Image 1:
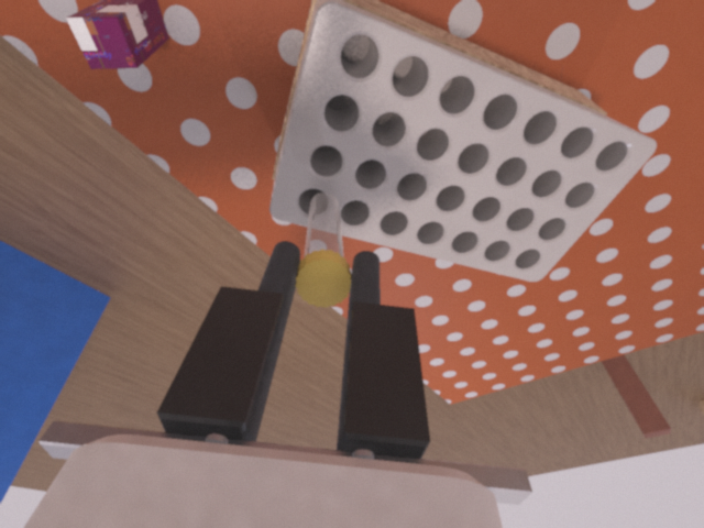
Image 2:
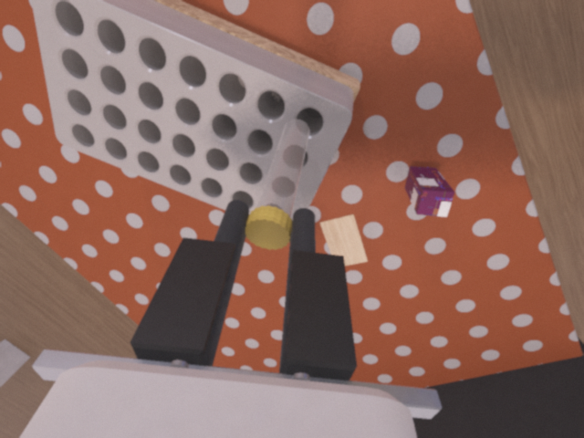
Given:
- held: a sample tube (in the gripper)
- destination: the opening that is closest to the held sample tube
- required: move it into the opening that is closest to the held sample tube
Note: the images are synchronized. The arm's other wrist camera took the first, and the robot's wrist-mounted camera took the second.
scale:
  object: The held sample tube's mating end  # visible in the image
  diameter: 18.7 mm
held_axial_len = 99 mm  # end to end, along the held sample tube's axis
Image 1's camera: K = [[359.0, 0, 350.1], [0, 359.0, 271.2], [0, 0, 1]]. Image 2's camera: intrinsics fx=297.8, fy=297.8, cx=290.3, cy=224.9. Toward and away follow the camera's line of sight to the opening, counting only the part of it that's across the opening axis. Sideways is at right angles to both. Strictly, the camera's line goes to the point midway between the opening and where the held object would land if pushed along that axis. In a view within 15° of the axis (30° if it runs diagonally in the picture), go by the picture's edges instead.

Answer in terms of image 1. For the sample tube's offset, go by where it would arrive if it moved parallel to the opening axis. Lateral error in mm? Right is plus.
7.2 mm
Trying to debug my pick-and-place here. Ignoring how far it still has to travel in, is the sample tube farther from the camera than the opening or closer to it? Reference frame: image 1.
Closer
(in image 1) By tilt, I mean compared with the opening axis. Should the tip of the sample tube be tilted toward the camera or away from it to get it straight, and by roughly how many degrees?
Toward the camera, 11°
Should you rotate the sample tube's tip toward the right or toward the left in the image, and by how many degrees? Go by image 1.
Toward the left, 2°
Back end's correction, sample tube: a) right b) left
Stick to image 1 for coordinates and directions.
a
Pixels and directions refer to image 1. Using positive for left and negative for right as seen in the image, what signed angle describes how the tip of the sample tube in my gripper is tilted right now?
-2°
